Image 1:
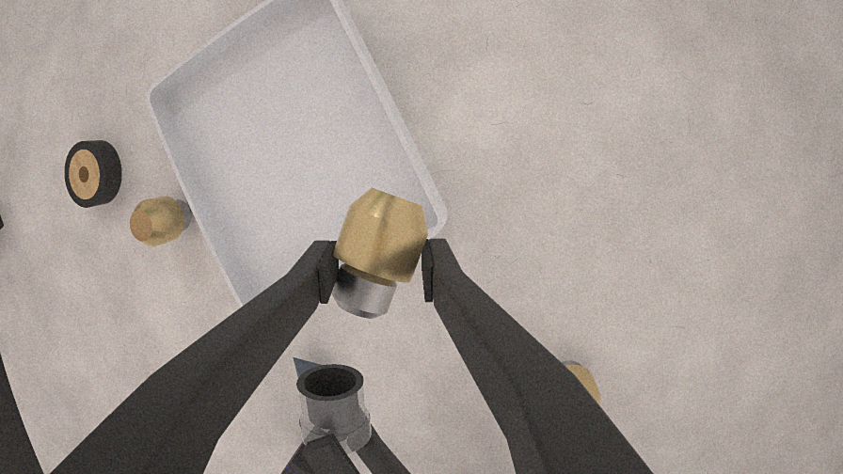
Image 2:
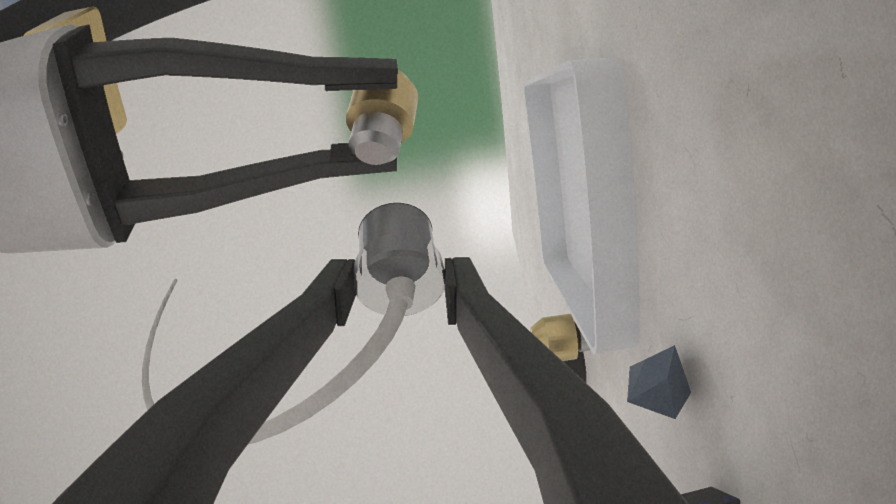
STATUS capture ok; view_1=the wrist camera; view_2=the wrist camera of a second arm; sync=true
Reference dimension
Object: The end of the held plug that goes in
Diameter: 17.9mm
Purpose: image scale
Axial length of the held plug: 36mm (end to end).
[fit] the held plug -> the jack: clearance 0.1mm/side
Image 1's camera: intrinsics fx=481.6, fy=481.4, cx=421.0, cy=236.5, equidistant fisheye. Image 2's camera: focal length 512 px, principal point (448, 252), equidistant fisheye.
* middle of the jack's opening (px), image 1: (330, 381)
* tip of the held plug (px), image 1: (356, 310)
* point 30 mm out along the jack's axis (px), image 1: (321, 301)
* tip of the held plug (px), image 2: (372, 153)
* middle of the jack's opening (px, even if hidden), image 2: (395, 233)
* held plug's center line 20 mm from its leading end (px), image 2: (381, 111)
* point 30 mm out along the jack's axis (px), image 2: (391, 181)
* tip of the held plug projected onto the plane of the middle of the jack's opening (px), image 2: (373, 203)
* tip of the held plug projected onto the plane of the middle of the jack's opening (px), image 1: (362, 392)

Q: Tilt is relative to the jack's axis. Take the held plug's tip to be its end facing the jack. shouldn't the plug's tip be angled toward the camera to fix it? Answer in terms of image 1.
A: no

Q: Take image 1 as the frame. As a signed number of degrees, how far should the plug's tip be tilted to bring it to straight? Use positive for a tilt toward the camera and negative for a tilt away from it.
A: -8°

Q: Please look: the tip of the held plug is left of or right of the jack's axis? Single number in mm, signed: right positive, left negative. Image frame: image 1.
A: 10.5

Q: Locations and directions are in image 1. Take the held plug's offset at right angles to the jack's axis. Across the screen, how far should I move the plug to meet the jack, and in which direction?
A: 10.5 mm to the left

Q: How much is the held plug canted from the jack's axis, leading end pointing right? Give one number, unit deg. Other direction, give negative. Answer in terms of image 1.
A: -22

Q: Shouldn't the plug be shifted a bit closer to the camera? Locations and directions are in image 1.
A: No

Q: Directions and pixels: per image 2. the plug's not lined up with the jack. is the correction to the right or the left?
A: to the right
